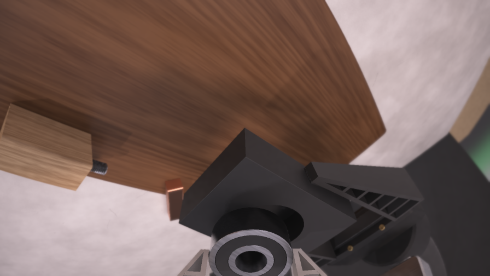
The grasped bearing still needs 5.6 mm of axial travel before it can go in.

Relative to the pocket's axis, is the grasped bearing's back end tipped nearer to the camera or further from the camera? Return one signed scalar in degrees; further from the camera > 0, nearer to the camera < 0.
-16
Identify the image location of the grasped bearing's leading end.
x=249, y=238
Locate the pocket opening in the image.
x=266, y=229
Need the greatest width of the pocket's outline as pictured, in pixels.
76
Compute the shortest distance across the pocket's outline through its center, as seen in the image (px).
44
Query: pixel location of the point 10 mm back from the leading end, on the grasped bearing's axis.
x=250, y=251
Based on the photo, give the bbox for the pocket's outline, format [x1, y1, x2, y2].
[228, 204, 303, 248]
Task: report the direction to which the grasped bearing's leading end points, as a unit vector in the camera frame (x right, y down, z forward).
[-0.01, -0.34, 0.94]
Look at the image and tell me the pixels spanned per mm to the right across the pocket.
1.9
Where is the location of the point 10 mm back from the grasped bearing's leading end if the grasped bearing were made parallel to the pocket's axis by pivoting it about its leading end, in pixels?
x=250, y=254
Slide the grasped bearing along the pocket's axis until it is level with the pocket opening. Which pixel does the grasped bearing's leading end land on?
x=249, y=230
